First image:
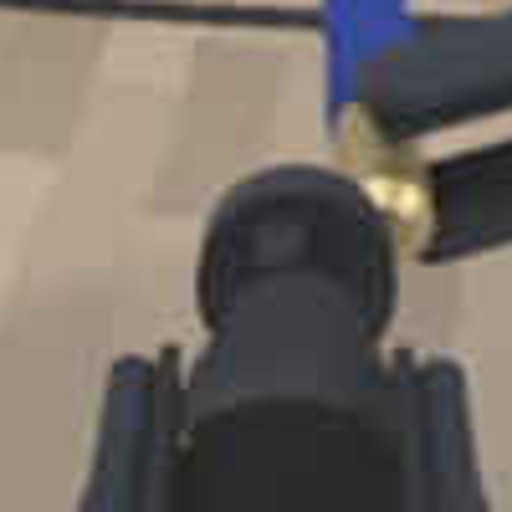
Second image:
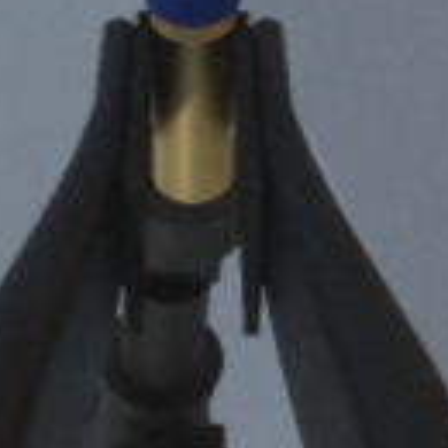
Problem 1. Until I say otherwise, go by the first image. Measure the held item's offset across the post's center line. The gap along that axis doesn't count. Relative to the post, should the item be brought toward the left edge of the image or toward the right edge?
It should be brought toward the right edge.
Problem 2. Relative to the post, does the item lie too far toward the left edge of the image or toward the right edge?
It lies too far toward the left edge.
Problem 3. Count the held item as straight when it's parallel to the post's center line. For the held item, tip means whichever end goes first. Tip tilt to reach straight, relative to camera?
4° toward the camera.
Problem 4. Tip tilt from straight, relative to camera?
4° away from the camera.
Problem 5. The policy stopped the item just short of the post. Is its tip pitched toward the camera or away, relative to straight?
Its tip is pitched away from the camera.
